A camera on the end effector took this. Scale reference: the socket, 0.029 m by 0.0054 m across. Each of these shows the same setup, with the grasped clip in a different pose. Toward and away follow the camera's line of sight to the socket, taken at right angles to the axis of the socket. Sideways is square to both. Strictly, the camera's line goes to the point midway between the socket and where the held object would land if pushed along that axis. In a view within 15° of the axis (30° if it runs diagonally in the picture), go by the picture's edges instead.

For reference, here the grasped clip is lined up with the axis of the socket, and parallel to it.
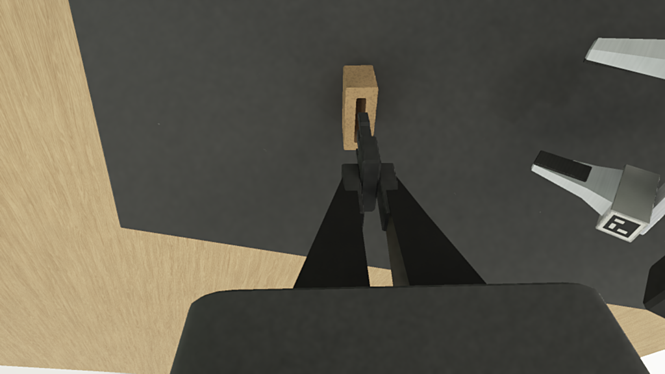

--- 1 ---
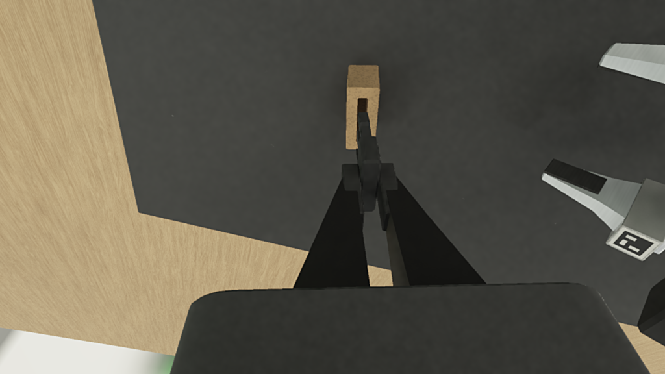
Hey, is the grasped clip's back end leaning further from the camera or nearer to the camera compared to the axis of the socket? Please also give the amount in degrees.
0°
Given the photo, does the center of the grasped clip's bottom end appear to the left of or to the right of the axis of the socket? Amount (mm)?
0 mm
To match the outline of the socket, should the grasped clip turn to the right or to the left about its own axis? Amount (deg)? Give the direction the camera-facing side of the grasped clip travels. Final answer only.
Left, 1°
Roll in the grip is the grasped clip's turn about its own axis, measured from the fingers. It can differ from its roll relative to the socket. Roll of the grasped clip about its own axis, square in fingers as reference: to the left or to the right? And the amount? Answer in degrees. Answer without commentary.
0°
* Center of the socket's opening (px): (361, 121)
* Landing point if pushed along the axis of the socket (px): (361, 121)

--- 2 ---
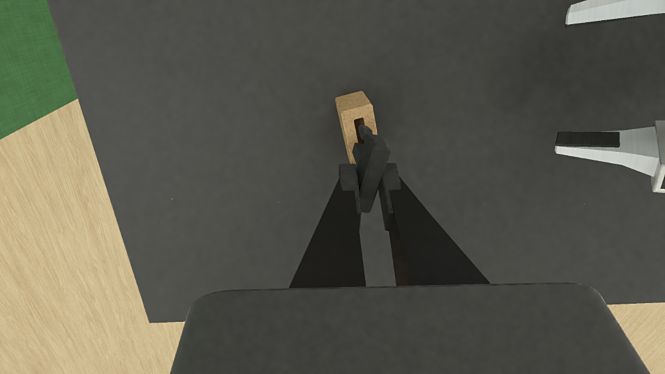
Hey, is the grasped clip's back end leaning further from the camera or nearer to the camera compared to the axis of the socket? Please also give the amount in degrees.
Nearer, 4°
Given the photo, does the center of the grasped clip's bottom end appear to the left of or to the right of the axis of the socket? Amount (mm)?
Left, 4 mm
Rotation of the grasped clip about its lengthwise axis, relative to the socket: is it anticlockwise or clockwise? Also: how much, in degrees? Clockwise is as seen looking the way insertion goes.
Clockwise, 27°
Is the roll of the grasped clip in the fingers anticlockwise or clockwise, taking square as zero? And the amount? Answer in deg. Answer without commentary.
Clockwise, 14°
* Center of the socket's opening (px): (363, 143)
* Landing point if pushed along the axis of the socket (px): (357, 147)

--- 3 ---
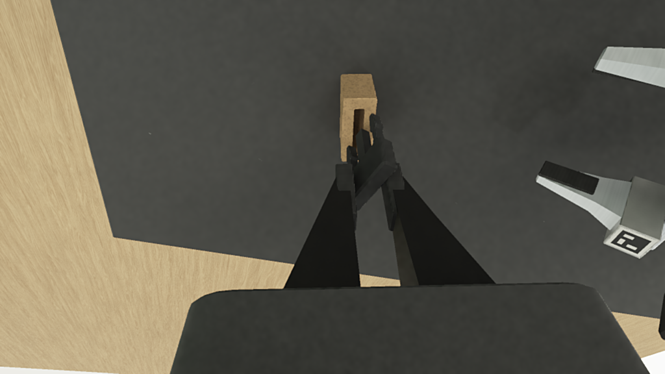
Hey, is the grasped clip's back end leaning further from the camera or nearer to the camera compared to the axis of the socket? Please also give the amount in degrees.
0°
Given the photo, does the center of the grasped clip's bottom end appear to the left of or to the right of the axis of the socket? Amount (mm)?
Right, 2 mm
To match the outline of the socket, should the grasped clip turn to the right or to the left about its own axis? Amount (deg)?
Left, 29°
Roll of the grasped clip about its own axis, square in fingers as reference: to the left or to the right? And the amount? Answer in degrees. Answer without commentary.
Right, 29°
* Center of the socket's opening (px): (357, 132)
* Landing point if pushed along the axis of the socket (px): (362, 132)

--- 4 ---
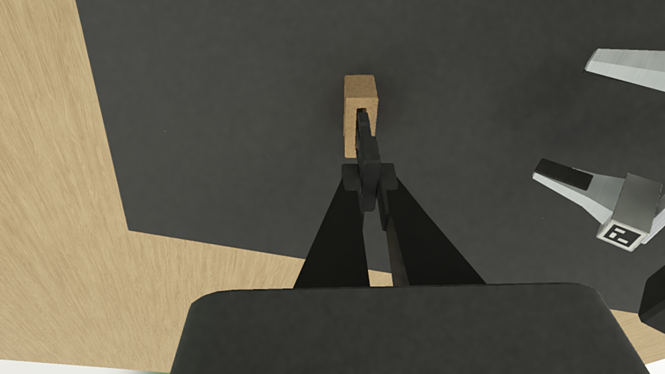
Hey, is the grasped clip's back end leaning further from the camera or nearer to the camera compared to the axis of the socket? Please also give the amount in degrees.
0°
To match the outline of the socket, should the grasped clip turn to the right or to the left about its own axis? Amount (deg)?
Left, 1°
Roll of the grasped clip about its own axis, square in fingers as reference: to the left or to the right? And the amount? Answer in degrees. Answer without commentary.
0°
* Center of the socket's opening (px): (360, 130)
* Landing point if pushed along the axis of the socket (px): (360, 122)

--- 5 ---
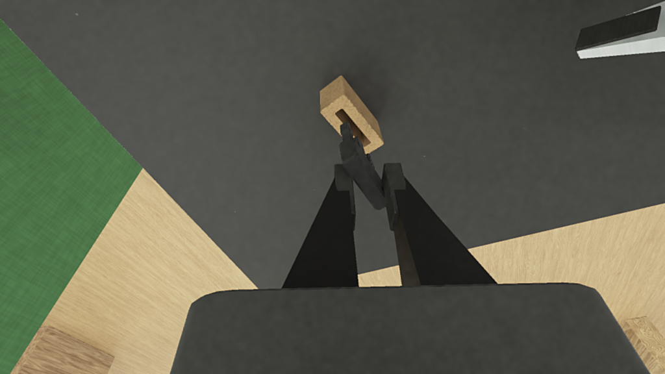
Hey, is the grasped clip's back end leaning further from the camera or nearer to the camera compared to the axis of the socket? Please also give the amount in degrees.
Nearer, 5°
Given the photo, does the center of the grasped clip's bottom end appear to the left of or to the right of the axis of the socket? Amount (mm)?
0 mm
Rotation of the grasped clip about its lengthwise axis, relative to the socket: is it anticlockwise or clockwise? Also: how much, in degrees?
Clockwise, 6°
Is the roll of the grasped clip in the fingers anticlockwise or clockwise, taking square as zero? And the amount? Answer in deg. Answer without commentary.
Anticlockwise, 32°
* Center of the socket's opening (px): (353, 128)
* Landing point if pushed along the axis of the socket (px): (353, 128)

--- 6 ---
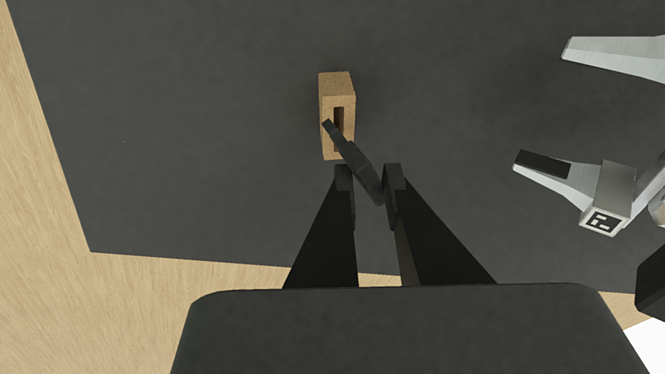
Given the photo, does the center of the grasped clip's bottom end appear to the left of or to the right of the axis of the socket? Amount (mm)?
Left, 2 mm
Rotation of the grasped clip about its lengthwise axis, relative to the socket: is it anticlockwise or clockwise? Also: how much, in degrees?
Anticlockwise, 26°
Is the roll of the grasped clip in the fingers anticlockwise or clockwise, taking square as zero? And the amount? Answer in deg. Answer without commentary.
Anticlockwise, 26°
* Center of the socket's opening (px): (338, 130)
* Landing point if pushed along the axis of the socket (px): (334, 132)

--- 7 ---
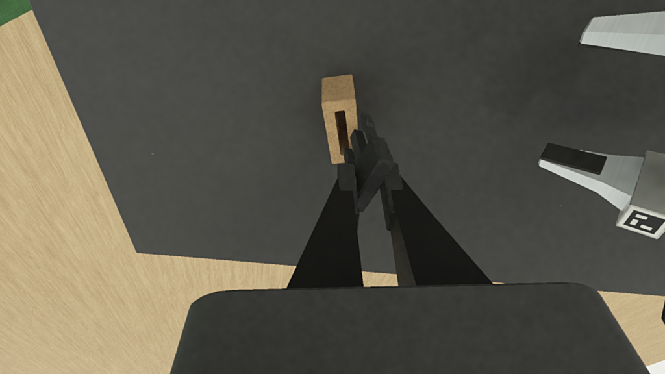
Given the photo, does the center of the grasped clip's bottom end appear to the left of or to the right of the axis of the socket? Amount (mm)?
Right, 7 mm
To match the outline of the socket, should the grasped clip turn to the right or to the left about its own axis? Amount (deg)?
Left, 28°
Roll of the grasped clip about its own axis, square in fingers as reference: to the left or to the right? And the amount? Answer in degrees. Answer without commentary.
Right, 21°
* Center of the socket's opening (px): (342, 134)
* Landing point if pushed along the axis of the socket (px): (355, 132)
